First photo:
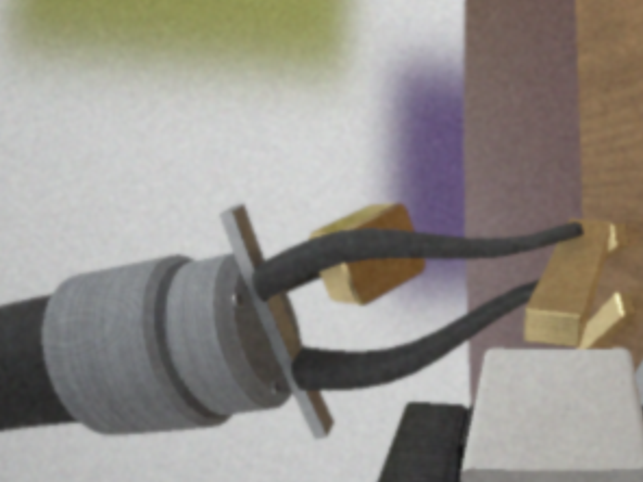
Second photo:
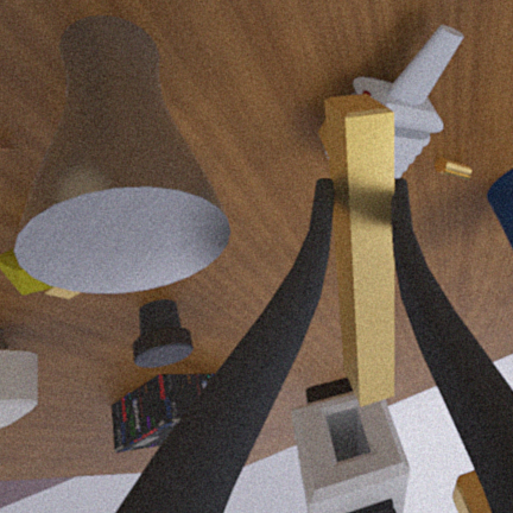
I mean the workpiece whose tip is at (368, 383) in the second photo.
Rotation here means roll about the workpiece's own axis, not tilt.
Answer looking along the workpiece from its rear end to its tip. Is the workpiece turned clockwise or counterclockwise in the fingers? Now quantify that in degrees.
counterclockwise, 20 deg
